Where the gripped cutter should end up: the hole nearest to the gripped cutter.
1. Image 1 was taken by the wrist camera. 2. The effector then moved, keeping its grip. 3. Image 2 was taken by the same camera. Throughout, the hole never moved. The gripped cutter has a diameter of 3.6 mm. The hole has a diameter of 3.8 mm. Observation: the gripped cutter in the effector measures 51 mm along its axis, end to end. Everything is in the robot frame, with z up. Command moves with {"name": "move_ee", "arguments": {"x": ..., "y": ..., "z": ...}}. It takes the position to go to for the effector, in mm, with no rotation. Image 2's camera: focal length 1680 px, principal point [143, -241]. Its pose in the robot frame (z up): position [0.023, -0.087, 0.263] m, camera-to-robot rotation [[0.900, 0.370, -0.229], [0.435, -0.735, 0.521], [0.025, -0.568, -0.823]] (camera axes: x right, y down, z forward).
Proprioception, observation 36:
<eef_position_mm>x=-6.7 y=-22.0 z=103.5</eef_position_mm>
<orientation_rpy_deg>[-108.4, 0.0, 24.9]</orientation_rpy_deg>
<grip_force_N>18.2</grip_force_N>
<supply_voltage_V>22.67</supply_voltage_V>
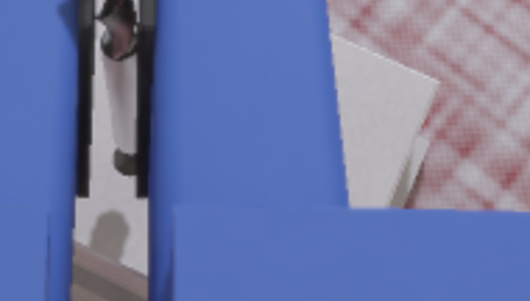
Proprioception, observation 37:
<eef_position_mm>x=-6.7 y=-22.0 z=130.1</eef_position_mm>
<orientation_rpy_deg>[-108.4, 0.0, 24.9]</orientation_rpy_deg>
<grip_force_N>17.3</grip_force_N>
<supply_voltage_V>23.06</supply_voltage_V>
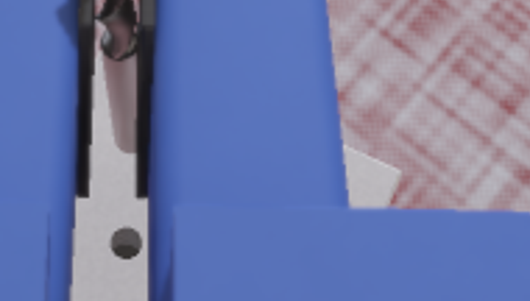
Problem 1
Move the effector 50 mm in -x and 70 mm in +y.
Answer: {"name": "move_ee", "arguments": {"x": -56.7, "y": 48.0, "z": 130.1}}
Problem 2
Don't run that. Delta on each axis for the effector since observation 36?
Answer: x=0.0 y=0.0 z=26.6
